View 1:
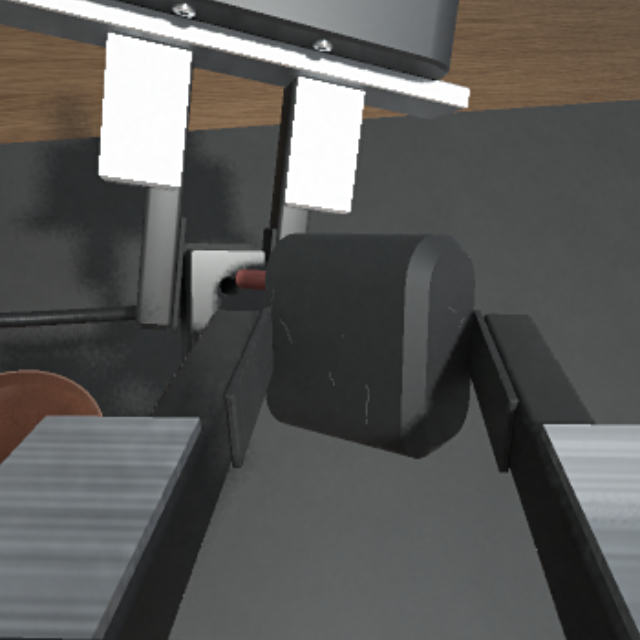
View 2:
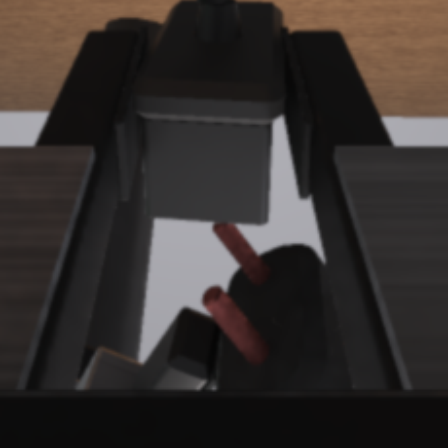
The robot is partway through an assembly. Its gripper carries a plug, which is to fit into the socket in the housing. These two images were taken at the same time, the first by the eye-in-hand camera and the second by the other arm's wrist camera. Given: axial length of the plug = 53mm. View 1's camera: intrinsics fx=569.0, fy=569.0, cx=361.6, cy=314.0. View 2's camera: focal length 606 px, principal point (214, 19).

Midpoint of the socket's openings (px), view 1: (229, 322)
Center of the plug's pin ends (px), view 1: (241, 319)
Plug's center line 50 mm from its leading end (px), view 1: (435, 346)
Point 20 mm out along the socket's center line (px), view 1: (241, 333)
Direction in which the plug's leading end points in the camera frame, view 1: [-0.82, -0.09, 0.56]
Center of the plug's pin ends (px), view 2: (215, 255)
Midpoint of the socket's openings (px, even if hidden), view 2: (217, 155)
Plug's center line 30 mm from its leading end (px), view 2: (298, 359)
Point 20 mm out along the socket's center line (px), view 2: (216, 244)
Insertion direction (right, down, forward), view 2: [0.01, -0.94, -0.34]
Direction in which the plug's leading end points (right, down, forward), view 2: [-0.56, -0.80, -0.24]
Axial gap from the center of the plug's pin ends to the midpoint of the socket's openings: 20 mm
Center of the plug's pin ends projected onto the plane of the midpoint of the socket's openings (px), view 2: (215, 165)
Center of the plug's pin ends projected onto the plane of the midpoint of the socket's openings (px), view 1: (229, 310)
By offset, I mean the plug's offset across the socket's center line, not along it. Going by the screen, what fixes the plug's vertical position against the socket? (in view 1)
Bring it lower
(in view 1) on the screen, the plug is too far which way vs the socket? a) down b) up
b
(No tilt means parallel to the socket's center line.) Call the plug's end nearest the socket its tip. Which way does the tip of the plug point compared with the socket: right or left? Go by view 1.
Left
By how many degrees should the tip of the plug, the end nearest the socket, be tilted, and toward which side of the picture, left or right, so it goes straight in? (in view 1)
34° to the right
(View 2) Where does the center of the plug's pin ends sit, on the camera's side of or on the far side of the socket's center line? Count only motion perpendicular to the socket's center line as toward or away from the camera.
Camera's side
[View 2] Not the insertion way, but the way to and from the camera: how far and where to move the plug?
3 mm farther from the camera
